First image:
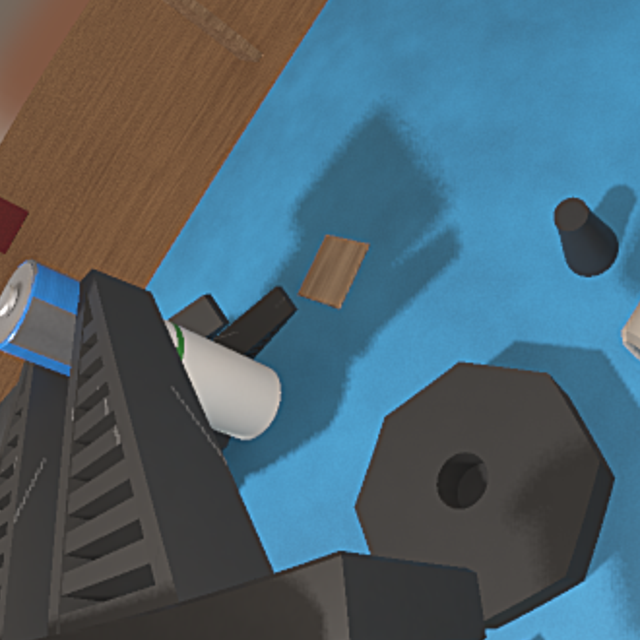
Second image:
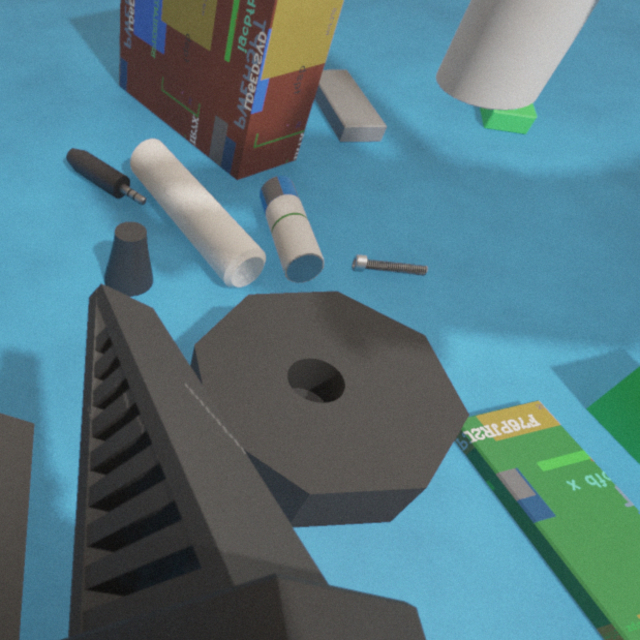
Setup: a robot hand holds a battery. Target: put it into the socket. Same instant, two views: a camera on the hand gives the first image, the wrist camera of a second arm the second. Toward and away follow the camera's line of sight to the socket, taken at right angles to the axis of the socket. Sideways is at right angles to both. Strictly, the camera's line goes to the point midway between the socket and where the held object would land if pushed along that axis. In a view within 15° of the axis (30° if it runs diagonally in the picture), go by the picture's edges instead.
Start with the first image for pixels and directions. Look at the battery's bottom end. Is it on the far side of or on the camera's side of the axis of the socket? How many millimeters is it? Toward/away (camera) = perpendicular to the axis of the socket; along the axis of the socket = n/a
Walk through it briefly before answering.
The first image: tip at (254, 403), socket at (462, 480)
The second image: tip at (484, 87), socket at (316, 380)
Let g be the gap along the axis, d the offset away from the first image's camera, and s the offset downward in the first image
s ≈ 3.9 mm
In the first image it looks 40.5 mm out along the axis: 0.46 g + 0.89 d - 0.02 s = 40.5
In the second image it looks 50.2 mm out along the axis: 0.68 g - 0.7 d - 0.22 s = 50.2
Solving: g = 79.6 mm, d = 4.4 mm
Answer: Far side, 4.4 mm
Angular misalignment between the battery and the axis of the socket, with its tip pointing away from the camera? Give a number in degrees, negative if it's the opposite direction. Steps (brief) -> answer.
If it were straight, the battery would be seen about 47° from end-on
It's seen about 50° from end-on
Its tail end leans 50 - 47 = 3° away from the camera, so its tip points towards the camera
Answer: -3
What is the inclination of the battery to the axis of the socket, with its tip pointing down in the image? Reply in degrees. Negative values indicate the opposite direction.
-1
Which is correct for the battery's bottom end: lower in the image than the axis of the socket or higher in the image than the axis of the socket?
Lower
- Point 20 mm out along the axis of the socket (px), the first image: (429, 464)
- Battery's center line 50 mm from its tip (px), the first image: (11, 302)
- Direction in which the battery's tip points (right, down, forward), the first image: [0.79, 0.34, 0.51]
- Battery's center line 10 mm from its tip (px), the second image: (526, 10)
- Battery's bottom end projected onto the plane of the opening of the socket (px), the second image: (318, 396)
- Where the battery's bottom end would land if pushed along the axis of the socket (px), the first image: (443, 488)
